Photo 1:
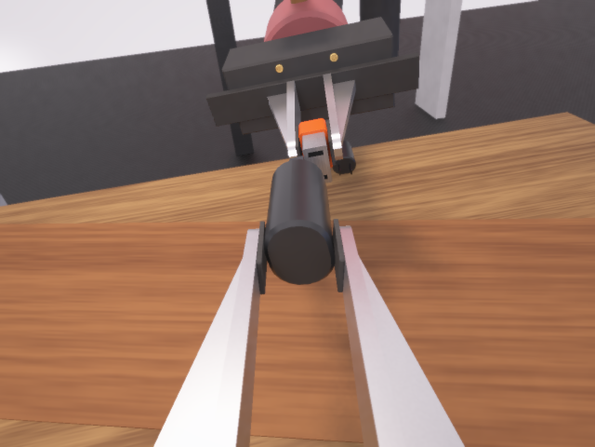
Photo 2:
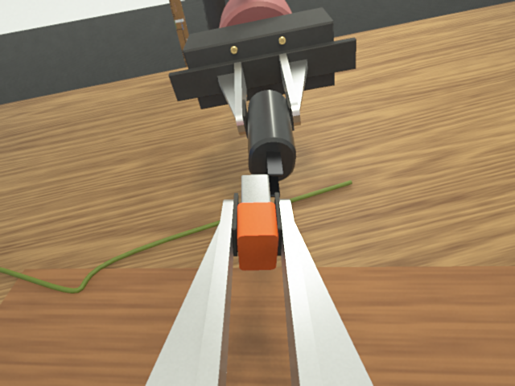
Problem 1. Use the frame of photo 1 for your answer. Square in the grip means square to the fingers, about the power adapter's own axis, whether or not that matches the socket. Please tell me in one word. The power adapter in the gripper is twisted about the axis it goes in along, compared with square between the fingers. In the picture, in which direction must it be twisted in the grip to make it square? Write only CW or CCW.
CW
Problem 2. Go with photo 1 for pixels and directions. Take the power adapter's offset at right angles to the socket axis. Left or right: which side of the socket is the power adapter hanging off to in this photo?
left
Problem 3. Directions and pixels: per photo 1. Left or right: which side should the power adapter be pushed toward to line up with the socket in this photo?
right
